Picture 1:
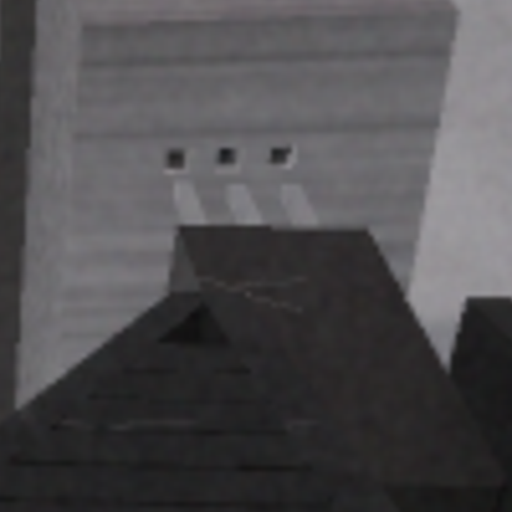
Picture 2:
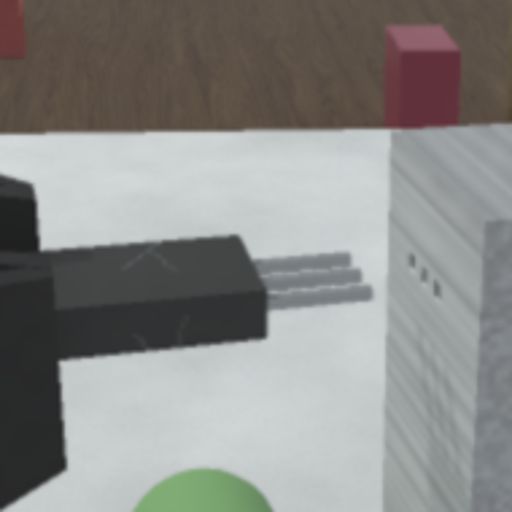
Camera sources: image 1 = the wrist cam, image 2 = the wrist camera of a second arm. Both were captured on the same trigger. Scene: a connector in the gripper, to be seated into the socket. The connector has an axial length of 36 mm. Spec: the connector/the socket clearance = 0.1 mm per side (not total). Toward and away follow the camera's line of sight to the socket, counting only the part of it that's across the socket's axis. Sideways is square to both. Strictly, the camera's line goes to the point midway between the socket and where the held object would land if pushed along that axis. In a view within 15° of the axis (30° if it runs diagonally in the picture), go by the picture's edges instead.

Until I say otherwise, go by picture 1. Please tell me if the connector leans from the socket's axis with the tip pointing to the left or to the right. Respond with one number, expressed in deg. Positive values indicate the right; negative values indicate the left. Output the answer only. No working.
1.0
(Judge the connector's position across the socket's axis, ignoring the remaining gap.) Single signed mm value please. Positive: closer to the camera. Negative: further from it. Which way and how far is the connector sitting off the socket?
0.7
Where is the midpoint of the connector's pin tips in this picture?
(235, 190)
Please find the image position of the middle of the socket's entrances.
(229, 159)
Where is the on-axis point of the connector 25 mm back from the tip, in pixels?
(326, 394)
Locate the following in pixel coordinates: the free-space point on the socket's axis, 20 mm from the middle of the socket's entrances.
(301, 303)
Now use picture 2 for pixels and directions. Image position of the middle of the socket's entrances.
(424, 276)
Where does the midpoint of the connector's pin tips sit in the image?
(360, 275)
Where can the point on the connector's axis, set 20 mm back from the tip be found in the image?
(123, 297)
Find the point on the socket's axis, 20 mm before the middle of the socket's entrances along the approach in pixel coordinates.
(194, 299)
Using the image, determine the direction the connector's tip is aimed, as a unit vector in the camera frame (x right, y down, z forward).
[0.94, -0.09, 0.34]
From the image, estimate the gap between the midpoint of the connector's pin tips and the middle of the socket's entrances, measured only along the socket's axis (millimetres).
5.5 mm
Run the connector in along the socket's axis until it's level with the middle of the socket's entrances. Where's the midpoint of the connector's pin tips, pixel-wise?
(421, 269)
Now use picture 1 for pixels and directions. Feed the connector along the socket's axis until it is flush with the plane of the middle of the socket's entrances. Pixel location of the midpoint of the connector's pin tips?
(218, 154)
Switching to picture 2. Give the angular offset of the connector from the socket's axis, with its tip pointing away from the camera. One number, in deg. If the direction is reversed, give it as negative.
-1.0
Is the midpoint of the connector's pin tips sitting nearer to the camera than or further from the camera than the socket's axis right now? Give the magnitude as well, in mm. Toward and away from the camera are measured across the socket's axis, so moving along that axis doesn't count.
further, 0.6 mm
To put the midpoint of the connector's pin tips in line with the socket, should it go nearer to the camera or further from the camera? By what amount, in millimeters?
nearer, 0.6 mm
